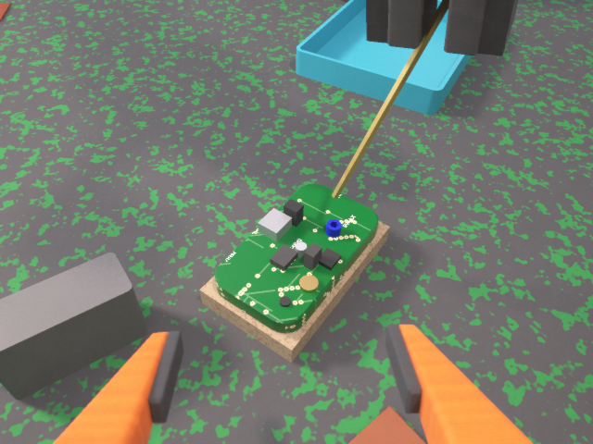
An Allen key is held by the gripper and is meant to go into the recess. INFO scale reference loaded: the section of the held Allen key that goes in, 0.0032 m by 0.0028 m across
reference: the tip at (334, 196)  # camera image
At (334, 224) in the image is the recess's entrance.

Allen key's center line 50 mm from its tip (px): (395, 91)
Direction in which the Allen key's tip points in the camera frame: [-0.34, 0.66, 0.67]
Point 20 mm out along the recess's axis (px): (338, 189)
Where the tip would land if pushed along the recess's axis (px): (332, 221)

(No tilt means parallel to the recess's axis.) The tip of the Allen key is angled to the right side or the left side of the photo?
It is angled to the left side.

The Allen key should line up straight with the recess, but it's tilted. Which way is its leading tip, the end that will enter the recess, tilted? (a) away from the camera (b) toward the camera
b

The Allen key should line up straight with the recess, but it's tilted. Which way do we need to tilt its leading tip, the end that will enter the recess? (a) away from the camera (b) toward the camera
a

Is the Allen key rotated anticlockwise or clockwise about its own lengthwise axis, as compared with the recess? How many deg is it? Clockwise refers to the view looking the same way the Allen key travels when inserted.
Can't tell exactly from this view: probably between 20° clockwise and 22° anticlockwise. A closer look or another angle would help.

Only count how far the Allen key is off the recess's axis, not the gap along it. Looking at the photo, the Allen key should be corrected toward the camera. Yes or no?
Yes

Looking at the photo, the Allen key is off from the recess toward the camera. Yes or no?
No
